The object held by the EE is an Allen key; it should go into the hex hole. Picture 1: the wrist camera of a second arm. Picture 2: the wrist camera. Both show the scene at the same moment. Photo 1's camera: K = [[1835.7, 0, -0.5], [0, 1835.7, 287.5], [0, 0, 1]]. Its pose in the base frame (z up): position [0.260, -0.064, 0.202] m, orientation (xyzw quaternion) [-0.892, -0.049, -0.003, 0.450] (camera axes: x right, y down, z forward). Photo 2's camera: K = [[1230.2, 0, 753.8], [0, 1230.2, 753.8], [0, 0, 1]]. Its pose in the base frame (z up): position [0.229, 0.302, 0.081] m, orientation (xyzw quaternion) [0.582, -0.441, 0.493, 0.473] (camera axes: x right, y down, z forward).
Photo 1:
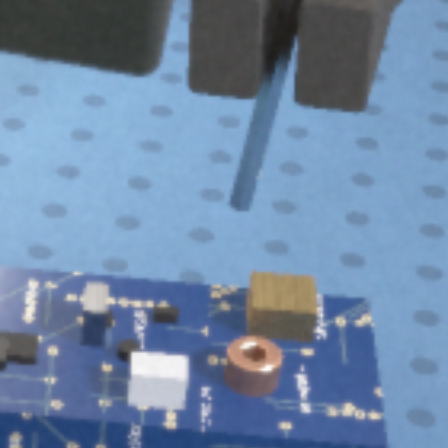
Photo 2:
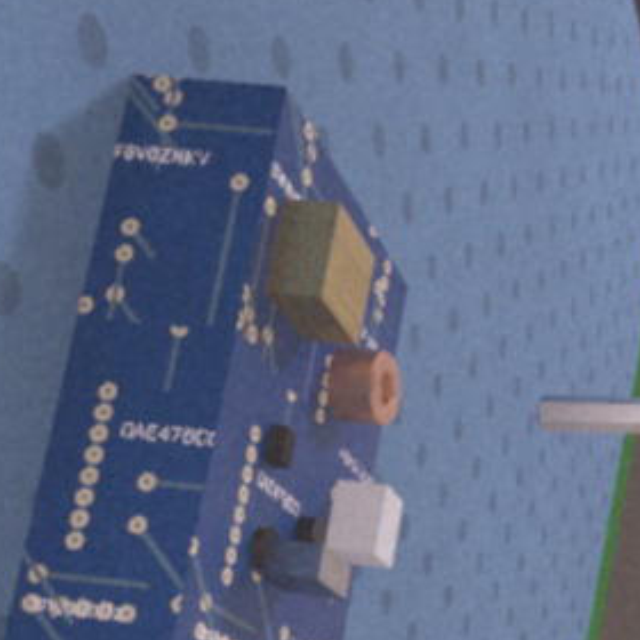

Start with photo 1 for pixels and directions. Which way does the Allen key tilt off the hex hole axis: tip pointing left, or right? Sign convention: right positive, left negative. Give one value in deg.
-5
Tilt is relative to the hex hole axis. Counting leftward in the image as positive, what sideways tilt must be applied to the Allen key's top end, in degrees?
5°
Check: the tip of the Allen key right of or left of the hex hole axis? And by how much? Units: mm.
left, 6.0 mm
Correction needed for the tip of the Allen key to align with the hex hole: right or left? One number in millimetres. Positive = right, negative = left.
+6.0
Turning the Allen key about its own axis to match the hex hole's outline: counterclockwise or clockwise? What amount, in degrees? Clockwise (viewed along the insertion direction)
counterclockwise, 12°
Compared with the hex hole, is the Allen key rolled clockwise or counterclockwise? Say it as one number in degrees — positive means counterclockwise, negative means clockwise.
-12
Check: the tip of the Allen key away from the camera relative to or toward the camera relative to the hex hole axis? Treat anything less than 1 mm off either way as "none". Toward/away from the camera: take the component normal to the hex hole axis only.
away
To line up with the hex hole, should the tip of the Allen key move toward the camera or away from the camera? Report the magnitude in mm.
toward, 8.2 mm
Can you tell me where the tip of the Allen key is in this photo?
(239, 205)
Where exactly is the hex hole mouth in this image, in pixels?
(255, 351)
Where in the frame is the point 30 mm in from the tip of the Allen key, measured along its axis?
(283, 39)
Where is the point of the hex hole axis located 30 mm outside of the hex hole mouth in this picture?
(281, 193)
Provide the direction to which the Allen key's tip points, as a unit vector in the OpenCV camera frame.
[-0.13, 0.77, 0.62]
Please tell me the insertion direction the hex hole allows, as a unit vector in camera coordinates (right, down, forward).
[-0.05, 0.80, 0.60]
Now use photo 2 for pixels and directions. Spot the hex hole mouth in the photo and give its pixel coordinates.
(387, 389)
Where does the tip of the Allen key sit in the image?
(540, 412)
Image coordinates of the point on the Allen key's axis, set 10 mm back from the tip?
(629, 415)
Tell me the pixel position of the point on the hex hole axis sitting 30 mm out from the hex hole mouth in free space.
(633, 413)
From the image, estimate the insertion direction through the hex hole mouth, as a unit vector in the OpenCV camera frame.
[-0.99, -0.12, 0.07]
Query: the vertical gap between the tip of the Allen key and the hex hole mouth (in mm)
21.5 mm
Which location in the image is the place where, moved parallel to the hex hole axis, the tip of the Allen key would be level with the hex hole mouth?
(353, 394)
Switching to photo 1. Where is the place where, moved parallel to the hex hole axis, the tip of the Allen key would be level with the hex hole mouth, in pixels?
(223, 315)
